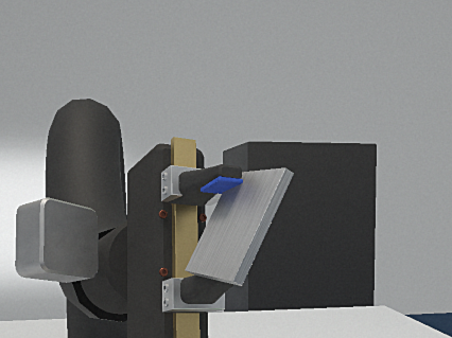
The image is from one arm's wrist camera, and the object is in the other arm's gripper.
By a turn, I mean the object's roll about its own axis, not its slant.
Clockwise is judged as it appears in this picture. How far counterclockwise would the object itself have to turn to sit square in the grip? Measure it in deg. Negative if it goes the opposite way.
23
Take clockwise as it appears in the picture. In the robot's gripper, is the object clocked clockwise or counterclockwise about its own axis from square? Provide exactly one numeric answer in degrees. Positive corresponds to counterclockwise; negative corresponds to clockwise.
-23
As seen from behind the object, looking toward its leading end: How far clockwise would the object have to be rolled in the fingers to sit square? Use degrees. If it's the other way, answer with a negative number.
23
